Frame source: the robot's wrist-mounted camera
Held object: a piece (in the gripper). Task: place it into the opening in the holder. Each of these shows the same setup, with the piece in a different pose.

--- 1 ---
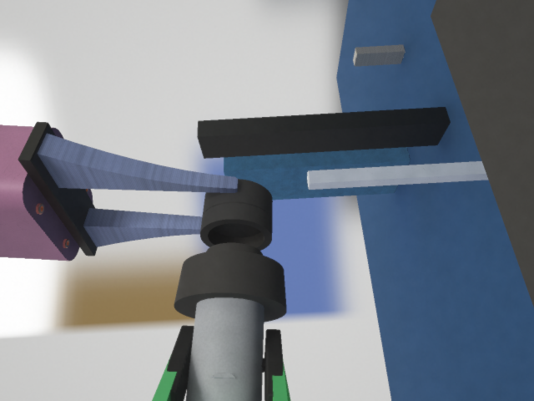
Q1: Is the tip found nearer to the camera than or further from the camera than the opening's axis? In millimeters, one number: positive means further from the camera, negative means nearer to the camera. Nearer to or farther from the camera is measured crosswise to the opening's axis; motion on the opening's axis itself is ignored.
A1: -6.4
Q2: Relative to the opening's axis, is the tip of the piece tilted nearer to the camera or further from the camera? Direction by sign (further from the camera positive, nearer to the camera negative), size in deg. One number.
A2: -4
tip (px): [234, 254]

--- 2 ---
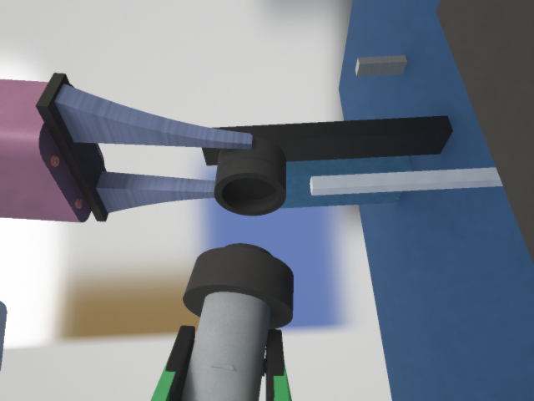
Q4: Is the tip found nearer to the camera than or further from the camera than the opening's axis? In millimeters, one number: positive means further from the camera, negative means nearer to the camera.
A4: 11.5
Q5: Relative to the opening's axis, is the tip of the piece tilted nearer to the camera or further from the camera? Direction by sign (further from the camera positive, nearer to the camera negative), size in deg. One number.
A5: 1
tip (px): [247, 257]

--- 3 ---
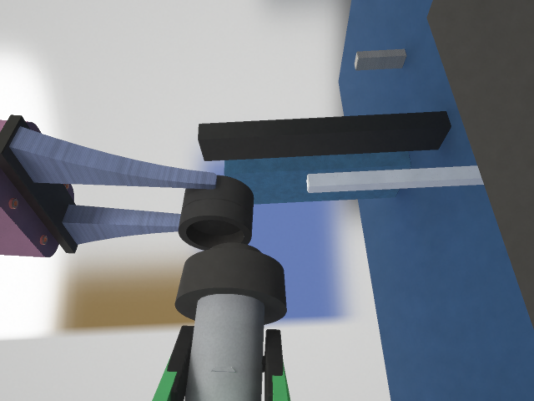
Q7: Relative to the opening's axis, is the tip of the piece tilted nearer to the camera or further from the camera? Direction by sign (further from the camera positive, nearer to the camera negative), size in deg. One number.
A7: 0
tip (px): [235, 256]

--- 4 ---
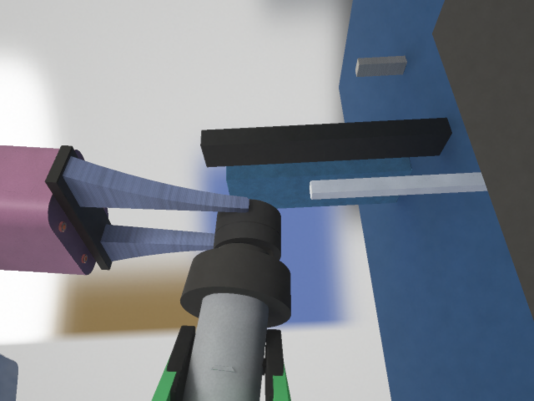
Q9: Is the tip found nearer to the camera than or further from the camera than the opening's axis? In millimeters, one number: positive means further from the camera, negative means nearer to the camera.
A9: -16.9
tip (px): [243, 256]

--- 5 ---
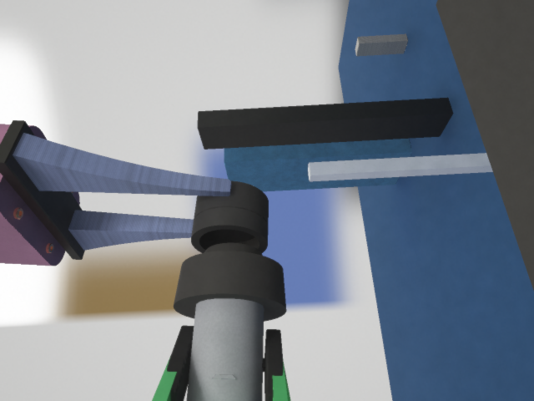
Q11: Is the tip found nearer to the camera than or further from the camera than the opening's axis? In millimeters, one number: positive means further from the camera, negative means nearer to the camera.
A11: 2.3
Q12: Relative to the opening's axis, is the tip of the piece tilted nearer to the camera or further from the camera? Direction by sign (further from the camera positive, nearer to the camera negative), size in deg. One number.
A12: -3
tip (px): [233, 254]

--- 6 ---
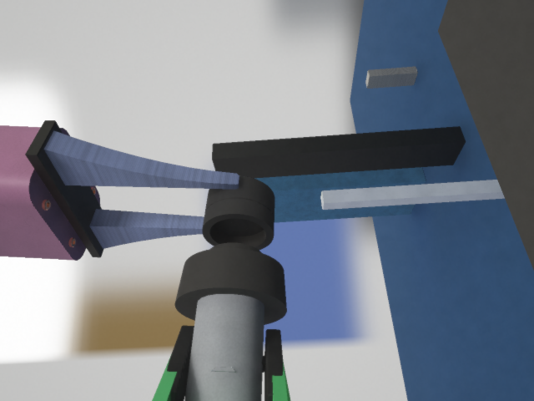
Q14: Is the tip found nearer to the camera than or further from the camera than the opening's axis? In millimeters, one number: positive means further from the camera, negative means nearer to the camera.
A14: -2.3
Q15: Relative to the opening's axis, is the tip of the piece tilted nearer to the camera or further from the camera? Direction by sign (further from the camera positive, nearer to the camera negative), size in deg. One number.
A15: -3
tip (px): [235, 256]

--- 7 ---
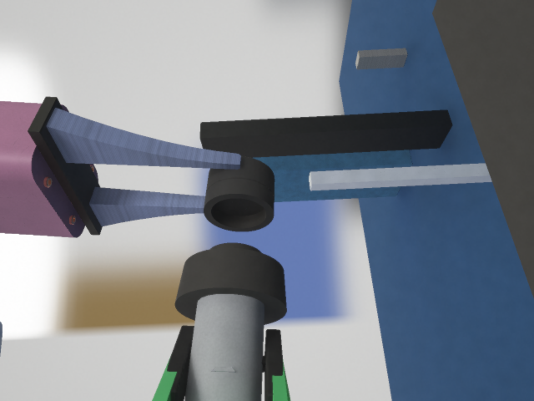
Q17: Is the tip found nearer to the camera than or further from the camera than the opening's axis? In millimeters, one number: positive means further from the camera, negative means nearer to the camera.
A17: 0.0
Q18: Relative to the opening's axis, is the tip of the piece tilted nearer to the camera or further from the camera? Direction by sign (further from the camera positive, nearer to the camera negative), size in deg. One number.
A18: 0
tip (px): [235, 256]

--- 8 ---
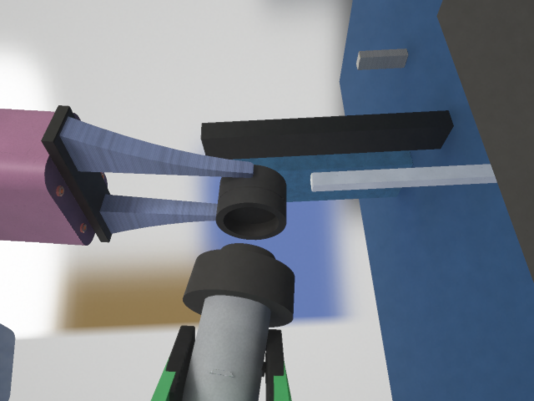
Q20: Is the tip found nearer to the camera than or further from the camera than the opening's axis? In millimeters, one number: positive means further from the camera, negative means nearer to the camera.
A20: -3.2
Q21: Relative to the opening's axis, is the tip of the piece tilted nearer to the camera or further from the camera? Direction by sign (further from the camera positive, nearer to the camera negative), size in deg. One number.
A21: -3
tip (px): [247, 256]
